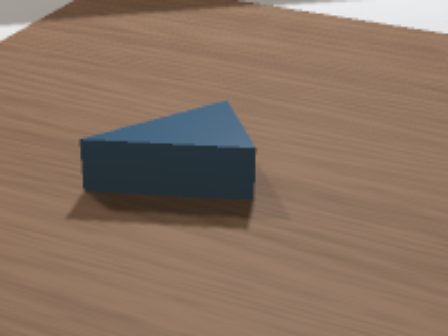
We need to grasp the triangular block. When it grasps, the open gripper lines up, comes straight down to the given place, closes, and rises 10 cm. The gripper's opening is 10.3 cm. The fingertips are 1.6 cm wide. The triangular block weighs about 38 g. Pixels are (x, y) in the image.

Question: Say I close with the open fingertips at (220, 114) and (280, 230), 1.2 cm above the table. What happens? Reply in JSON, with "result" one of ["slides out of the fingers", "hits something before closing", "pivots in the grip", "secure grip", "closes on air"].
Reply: {"result": "secure grip"}
